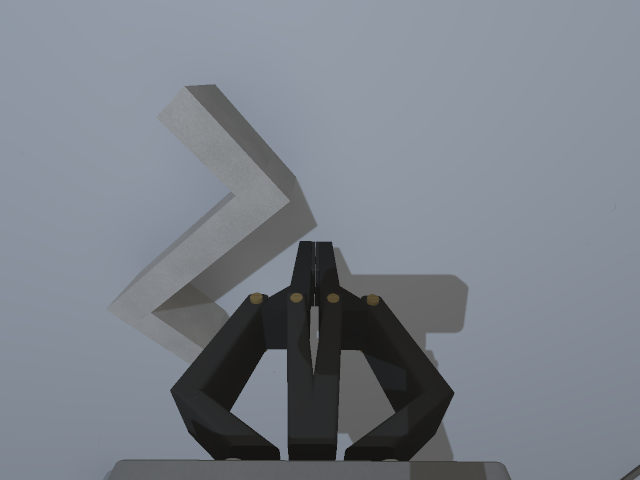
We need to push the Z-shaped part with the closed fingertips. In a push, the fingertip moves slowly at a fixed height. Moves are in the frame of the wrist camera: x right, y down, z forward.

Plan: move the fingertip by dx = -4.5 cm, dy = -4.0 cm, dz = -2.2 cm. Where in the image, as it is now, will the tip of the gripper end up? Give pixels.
(216, 174)

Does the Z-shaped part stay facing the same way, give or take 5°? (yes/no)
no
